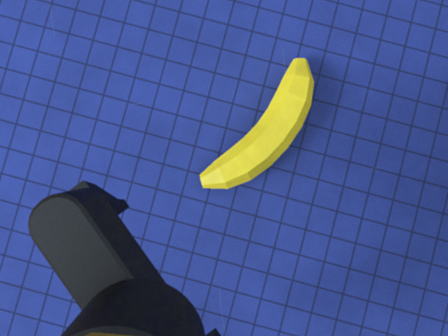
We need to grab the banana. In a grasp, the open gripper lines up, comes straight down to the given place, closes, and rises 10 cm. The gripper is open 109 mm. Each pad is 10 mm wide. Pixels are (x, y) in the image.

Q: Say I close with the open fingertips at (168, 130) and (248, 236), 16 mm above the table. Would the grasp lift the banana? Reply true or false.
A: false
